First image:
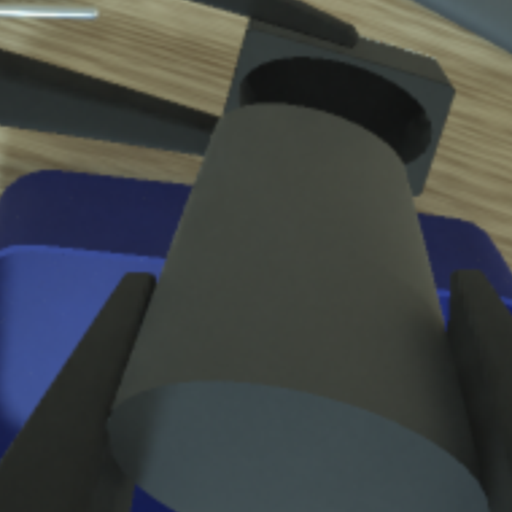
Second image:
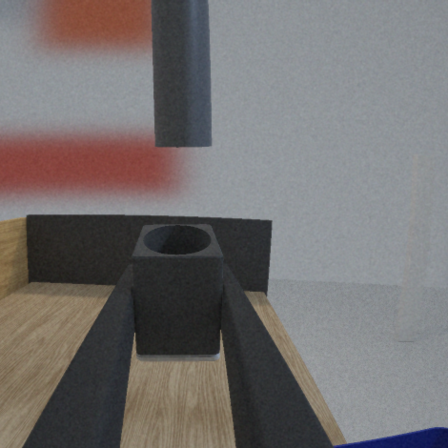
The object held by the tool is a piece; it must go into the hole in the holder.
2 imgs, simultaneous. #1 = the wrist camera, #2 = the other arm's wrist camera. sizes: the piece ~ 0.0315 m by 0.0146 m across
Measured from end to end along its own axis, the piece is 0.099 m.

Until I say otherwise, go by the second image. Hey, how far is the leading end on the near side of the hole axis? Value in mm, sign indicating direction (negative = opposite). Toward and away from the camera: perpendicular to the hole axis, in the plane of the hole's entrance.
+4
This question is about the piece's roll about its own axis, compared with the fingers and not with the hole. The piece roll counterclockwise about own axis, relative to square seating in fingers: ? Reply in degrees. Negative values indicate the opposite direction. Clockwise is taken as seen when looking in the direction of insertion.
-17
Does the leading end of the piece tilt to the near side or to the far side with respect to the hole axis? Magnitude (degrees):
far side, 1°
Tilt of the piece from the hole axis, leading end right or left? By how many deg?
0°
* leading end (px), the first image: (311, 155)
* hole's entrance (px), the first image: (335, 114)
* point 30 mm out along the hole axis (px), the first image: (341, 157)
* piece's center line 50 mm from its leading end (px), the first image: (307, 263)
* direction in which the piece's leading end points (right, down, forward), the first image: [0.03, -0.40, 0.92]
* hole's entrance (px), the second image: (177, 237)
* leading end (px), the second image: (183, 145)
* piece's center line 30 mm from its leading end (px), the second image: (180, 34)
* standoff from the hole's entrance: 26 mm
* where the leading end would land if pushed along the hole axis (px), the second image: (184, 241)
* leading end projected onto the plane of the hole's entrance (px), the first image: (309, 118)
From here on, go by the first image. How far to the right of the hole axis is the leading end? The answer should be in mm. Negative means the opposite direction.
-5
